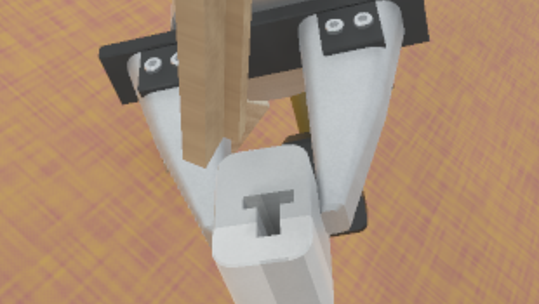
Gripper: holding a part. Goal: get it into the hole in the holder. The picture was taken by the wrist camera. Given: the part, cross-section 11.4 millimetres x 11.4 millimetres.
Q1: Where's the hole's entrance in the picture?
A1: (268, 214)
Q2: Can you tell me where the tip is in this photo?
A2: (206, 144)
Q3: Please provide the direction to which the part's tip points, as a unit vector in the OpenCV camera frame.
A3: [-0.01, 0.67, 0.74]
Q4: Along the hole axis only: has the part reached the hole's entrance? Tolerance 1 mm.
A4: No
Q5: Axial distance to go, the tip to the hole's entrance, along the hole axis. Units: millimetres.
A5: 29.2 mm
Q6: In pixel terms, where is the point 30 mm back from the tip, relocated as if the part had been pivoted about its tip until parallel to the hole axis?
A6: (158, 30)
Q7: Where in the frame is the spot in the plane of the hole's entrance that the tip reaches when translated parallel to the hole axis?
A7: (243, 232)
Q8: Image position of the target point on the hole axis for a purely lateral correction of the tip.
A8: (234, 124)
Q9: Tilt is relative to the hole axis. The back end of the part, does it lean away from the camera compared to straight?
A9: No
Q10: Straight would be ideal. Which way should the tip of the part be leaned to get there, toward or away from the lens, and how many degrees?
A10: Toward the lens, 12°
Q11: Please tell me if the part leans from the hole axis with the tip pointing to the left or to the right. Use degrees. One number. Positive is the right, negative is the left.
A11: -13
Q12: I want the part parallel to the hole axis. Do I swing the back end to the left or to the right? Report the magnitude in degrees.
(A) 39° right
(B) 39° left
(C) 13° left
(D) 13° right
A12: C
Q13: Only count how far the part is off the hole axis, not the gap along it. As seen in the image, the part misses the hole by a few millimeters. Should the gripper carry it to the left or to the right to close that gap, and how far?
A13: To the right, 6.5 mm
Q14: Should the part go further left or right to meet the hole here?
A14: right
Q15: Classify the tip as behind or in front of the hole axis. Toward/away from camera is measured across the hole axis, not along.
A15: In front
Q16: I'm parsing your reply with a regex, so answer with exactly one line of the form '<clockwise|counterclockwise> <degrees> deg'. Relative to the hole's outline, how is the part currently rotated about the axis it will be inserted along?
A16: clockwise 23 deg
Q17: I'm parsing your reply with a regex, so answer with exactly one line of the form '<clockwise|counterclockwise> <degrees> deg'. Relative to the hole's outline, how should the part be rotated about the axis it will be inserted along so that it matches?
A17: counterclockwise 23 deg
